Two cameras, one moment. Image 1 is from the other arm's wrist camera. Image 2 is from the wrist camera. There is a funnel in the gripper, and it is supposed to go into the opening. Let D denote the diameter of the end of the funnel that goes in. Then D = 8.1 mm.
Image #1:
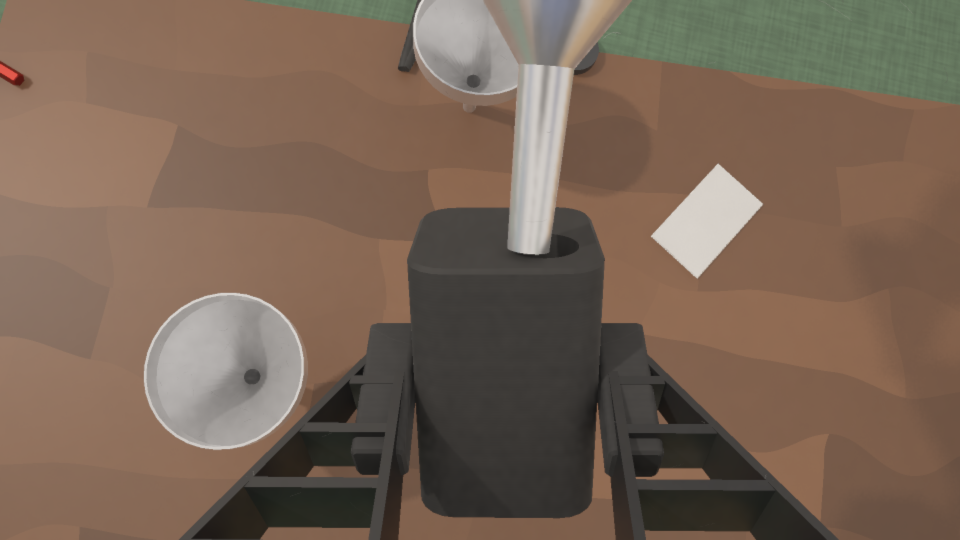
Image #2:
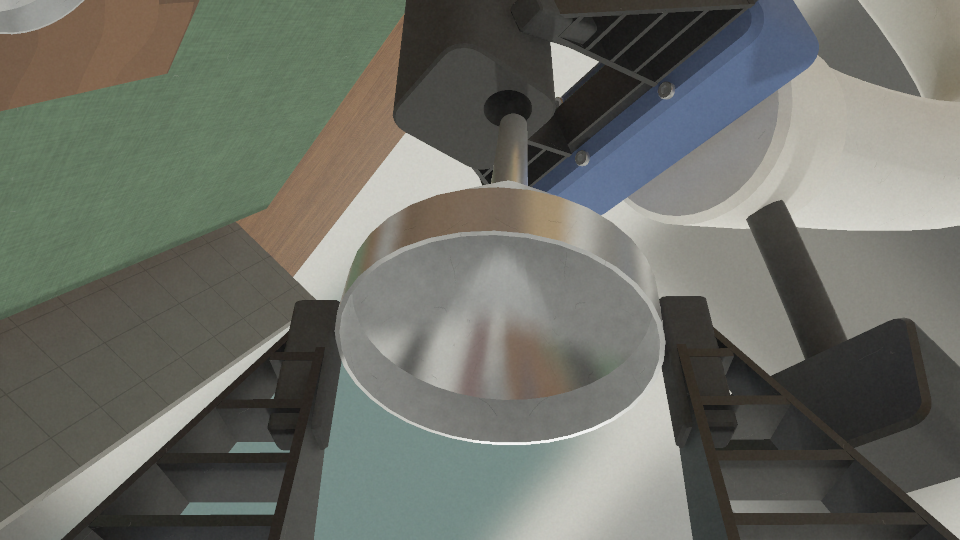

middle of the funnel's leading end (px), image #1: [528, 249]
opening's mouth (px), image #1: [543, 245]
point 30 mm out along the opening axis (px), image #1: [546, 48]
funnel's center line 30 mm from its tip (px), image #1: [548, 45]
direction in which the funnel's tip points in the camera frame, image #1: [-0.08, 0.97, 0.23]
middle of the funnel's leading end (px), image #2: [513, 125]
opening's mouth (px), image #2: [507, 109]
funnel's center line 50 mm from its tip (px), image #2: [503, 272]
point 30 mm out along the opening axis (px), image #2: [510, 206]
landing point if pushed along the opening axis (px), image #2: [513, 123]
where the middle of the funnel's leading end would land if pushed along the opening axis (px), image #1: [528, 253]
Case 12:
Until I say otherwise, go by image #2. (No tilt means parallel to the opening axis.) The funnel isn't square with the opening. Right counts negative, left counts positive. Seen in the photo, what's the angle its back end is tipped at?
3°
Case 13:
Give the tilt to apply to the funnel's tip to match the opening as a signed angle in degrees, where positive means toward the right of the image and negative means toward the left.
-3°
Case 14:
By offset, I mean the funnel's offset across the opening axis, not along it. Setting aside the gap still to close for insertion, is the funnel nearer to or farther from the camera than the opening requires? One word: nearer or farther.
farther
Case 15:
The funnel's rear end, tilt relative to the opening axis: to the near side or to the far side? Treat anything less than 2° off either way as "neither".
near side
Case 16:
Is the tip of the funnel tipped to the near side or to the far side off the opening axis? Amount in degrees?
far side, 10°
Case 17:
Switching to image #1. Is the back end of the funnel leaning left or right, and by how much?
Right, 5°
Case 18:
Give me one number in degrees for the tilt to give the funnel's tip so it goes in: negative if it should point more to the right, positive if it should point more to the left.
-5°
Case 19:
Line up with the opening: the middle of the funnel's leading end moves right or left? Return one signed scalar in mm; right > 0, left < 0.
2.3
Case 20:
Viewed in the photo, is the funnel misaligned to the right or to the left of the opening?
Left
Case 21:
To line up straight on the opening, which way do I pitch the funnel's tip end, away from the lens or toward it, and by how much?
Away from the lens, 9°
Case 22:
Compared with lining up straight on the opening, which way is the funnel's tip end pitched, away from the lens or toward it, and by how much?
Toward the lens, 9°
